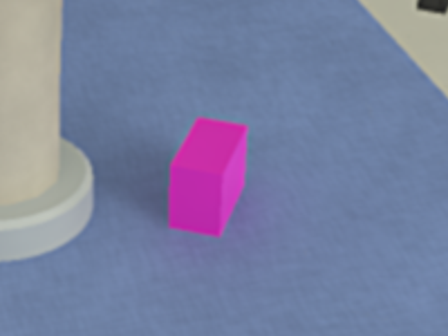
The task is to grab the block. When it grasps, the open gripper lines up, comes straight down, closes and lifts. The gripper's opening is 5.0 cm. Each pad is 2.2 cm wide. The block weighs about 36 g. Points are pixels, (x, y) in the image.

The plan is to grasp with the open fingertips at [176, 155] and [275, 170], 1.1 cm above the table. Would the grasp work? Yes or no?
Yes
